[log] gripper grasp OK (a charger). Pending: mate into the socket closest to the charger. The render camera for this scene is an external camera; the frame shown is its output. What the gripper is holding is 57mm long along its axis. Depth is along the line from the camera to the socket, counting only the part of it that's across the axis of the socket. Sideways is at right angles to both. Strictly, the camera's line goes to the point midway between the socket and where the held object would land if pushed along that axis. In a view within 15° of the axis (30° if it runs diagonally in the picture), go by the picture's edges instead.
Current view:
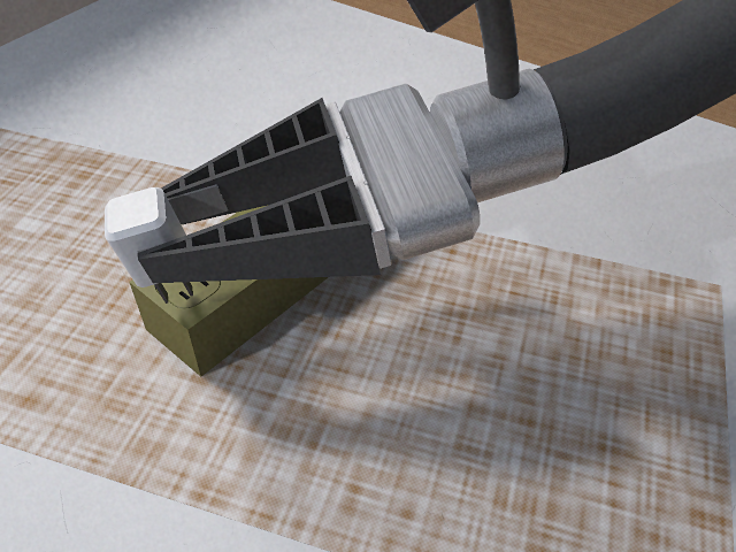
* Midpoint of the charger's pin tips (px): (178, 287)
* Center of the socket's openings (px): (187, 283)
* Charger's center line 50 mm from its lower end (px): (138, 219)
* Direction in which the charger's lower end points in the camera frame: [0.15, 0.63, 0.76]
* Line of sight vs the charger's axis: 45°
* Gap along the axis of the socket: 10.1 mm
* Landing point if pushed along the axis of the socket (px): (182, 301)
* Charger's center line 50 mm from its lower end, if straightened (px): (158, 213)
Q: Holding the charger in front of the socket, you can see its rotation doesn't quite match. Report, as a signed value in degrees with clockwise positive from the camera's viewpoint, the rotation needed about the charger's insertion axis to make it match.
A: -34 degrees
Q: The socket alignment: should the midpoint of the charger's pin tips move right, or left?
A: Right
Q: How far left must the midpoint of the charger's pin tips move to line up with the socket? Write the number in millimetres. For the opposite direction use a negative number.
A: -4.9
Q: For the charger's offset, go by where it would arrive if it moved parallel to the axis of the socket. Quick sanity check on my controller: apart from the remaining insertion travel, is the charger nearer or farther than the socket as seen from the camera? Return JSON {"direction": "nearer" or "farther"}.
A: {"direction": "nearer"}
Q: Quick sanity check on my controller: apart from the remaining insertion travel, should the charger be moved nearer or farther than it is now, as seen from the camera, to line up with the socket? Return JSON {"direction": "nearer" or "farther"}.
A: {"direction": "farther"}
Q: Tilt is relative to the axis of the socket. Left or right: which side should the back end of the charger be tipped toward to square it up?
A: Right
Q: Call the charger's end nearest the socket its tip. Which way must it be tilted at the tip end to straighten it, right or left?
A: left
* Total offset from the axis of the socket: 12.2 mm
